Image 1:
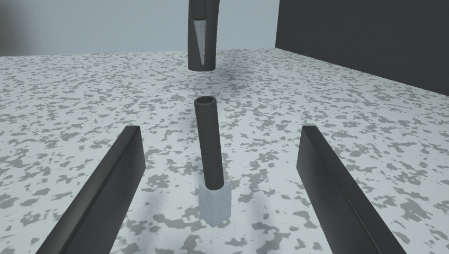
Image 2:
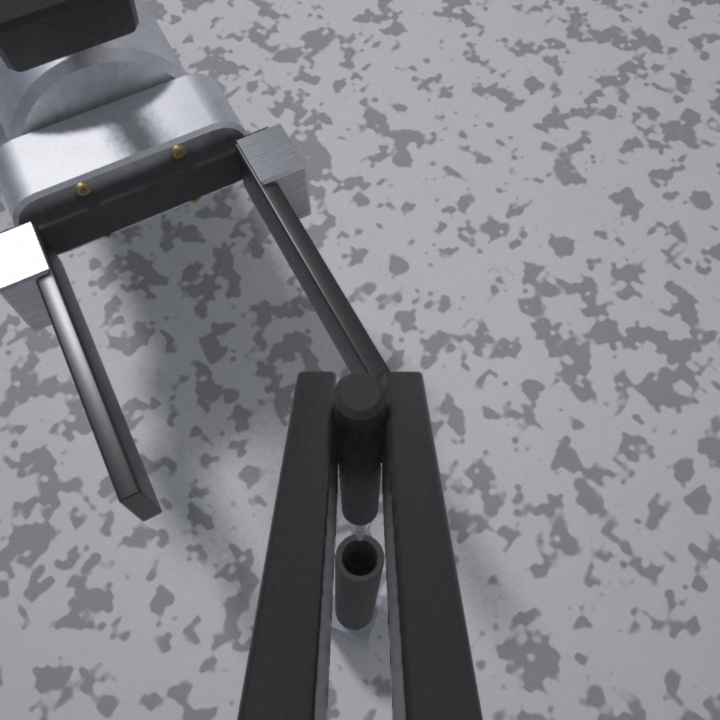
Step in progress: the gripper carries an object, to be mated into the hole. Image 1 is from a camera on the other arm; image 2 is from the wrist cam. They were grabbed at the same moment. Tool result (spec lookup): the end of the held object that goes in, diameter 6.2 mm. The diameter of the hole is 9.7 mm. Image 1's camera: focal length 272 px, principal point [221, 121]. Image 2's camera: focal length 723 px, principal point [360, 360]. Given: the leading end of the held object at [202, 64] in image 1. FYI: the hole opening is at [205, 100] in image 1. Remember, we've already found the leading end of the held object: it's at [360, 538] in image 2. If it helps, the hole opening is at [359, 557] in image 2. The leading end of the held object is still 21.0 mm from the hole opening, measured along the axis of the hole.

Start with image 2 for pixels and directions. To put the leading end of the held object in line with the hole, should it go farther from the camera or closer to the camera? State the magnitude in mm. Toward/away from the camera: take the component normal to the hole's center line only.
1 mm farther

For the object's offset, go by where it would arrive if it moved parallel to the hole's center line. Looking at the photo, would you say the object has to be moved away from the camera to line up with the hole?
Yes

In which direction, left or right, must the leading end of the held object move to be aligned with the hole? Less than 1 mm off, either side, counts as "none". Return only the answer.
none

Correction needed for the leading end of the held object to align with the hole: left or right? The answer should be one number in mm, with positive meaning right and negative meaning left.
0

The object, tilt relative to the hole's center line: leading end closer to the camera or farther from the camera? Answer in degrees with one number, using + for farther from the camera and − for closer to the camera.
2

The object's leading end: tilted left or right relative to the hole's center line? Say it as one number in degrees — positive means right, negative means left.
1

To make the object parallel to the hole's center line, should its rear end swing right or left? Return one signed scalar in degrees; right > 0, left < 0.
1
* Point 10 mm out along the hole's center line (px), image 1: [203, 83]
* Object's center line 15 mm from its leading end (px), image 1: [201, 36]
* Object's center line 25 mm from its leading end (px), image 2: [359, 506]
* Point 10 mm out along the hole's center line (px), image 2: [360, 546]
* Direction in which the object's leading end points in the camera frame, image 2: [0.00, 0.48, 0.88]
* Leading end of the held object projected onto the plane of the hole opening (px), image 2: [357, 562]
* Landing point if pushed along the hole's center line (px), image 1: [206, 99]
